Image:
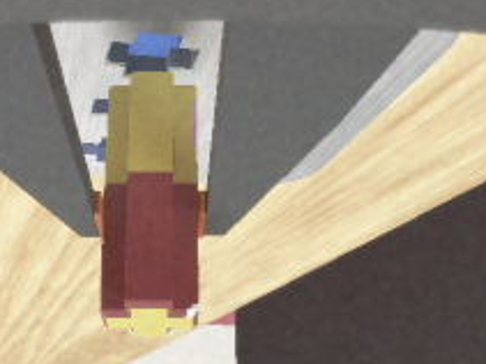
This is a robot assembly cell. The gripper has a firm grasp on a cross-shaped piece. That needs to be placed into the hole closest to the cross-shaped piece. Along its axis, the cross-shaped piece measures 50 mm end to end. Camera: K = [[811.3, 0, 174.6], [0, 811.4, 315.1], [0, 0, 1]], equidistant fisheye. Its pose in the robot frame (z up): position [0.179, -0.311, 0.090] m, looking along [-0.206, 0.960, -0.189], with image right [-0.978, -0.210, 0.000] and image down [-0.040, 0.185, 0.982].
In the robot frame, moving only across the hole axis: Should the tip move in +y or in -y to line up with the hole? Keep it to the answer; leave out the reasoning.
-y
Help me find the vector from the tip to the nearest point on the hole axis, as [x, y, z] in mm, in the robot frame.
[0.5, -2.1, 0.0]
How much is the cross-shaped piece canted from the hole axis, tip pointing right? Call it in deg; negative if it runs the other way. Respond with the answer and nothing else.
0
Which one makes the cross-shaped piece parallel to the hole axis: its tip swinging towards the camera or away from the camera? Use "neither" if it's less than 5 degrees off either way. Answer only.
Towards
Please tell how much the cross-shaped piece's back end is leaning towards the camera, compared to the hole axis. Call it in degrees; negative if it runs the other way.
8
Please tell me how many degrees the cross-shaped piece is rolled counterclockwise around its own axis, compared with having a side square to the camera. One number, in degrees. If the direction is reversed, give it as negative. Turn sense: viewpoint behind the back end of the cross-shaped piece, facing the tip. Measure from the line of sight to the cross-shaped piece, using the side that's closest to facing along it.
2
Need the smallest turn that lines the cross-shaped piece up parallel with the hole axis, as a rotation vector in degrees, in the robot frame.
[-8, -2, 0]
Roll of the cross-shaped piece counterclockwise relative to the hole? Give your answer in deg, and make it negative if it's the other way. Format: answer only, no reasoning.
12
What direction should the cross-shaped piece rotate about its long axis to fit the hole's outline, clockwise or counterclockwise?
Clockwise
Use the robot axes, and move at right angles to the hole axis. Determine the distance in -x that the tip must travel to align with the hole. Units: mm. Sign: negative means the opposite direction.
-0.5
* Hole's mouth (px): (153, 57)
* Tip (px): (153, 93)
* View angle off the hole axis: 61 degrees
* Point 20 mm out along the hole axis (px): (152, 144)
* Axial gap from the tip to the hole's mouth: 7.5 mm
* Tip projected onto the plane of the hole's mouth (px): (153, 62)
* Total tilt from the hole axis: 8 degrees
